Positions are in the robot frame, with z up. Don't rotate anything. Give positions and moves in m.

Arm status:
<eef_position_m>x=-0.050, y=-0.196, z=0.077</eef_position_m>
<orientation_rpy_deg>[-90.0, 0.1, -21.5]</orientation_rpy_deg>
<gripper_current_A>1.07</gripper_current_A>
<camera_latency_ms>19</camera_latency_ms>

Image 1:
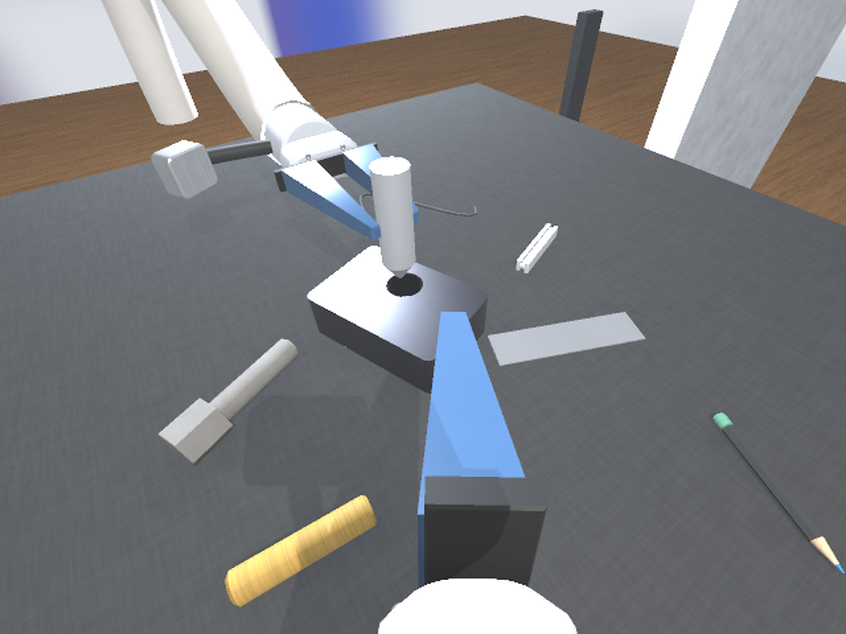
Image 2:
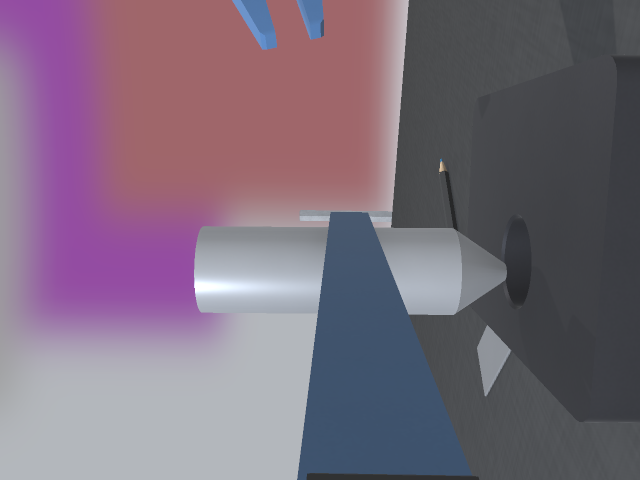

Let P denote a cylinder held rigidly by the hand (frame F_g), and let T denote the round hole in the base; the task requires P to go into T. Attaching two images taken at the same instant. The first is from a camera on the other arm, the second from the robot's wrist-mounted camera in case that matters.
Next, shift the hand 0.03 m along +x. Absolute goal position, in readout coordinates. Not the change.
x=-0.020, y=-0.196, z=0.077
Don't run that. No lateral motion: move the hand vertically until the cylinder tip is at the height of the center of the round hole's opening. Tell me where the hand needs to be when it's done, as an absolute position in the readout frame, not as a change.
x=-0.050, y=-0.196, z=0.072
